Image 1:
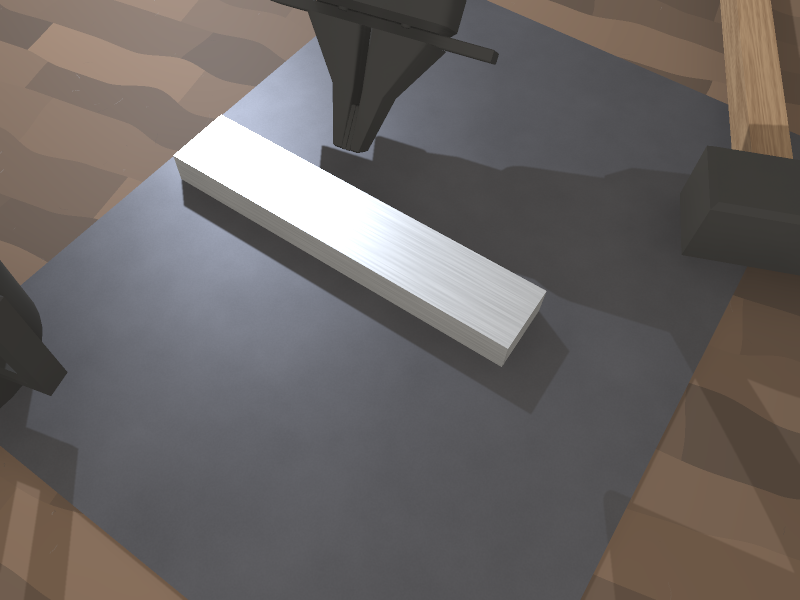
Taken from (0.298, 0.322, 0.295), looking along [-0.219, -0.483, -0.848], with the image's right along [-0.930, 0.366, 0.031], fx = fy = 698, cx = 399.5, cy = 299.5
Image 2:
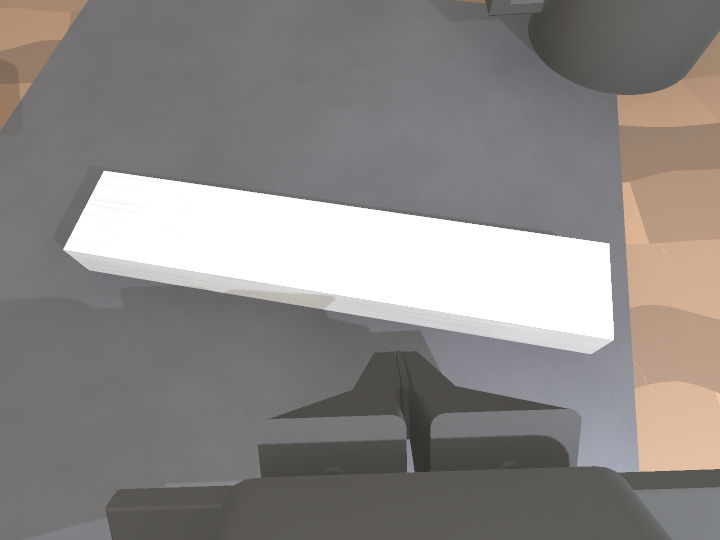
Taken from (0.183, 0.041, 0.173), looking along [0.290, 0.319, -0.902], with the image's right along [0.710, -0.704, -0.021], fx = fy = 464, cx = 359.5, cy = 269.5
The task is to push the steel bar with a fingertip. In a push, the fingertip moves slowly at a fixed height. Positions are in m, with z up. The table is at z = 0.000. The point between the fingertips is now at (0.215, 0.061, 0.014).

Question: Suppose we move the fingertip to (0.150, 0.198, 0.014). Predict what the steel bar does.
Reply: It slides along with almost no turn.

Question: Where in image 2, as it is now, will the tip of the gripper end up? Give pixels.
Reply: (30, 244)
